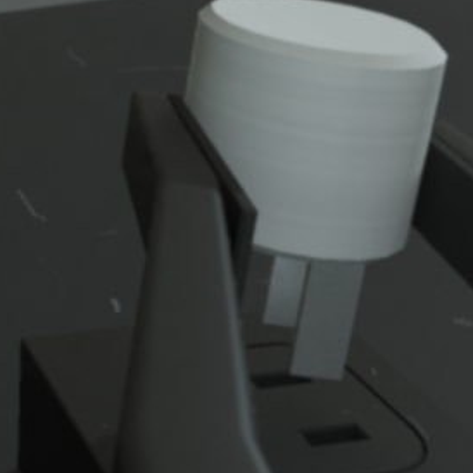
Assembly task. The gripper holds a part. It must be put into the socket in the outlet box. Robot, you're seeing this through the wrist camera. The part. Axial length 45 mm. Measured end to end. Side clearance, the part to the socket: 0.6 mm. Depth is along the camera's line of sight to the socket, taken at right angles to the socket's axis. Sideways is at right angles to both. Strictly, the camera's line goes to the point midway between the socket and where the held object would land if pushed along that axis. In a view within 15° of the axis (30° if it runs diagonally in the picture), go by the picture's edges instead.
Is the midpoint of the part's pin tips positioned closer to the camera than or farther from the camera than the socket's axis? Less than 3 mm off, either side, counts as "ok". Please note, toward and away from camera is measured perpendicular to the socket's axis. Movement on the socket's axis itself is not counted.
ok

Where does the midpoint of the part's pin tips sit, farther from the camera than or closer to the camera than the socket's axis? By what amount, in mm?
farther, 2.1 mm

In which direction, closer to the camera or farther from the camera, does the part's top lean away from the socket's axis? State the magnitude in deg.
farther, 3°

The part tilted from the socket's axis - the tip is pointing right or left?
left

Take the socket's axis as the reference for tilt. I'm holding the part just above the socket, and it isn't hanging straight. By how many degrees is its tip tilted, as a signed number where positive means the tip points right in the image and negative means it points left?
-5°

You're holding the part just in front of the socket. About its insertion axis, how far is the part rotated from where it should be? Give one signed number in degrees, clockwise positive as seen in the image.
+15°

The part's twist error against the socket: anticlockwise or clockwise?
The twist error is clockwise.
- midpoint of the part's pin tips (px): [258, 345]
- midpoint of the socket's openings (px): [269, 409]
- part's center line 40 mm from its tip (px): [312, 59]
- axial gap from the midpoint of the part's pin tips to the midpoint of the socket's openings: 8.0 mm
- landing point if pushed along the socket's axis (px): [254, 398]
